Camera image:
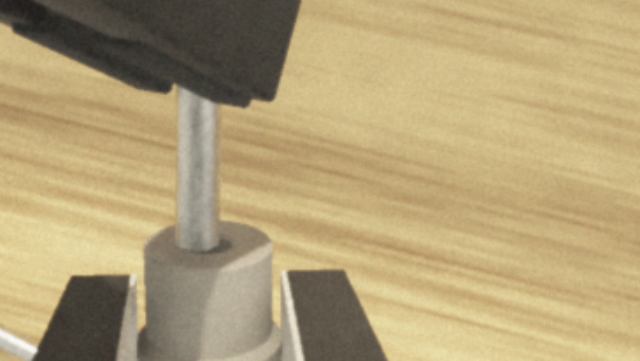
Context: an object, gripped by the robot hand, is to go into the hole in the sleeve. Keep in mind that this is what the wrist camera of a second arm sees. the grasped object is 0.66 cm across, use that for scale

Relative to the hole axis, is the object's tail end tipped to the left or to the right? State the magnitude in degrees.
1 deg right
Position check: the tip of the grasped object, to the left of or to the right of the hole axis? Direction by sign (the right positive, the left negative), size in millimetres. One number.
-1.6
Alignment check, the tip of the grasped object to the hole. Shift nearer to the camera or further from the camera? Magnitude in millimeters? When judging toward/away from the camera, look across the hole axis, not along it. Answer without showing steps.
2.5 mm further
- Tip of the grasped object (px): (197, 245)
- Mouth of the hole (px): (208, 242)
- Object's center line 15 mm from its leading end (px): (198, 149)
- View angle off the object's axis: 69 deg
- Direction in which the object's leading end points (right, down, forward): [-0.03, 0.97, 0.23]
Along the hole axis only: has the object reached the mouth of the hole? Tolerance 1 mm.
Yes
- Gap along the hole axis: 0.7 mm
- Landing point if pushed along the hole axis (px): (197, 249)
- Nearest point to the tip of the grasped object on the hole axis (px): (208, 238)
